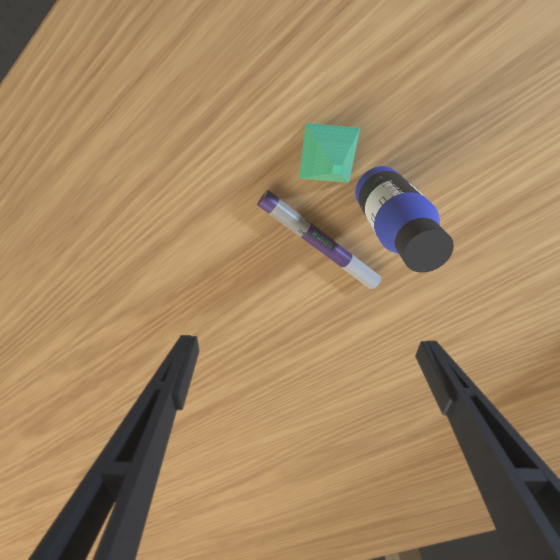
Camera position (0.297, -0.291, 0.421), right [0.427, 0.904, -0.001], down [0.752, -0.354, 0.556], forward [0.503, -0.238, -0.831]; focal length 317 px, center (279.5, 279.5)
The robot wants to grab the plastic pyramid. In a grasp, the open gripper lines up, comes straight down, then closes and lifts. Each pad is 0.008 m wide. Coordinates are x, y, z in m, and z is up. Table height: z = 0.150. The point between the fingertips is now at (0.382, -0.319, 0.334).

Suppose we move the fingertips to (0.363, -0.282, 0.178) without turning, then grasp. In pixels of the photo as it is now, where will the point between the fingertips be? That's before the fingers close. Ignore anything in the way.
(329, 158)

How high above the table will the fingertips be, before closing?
0.028 m

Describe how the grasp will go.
It's held firmly, and lifts cleanly.

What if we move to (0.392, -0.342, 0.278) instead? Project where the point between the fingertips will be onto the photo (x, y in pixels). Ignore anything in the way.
(270, 297)

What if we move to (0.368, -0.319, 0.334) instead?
(294, 322)

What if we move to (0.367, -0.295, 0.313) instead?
(346, 264)

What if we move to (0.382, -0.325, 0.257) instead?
(290, 253)
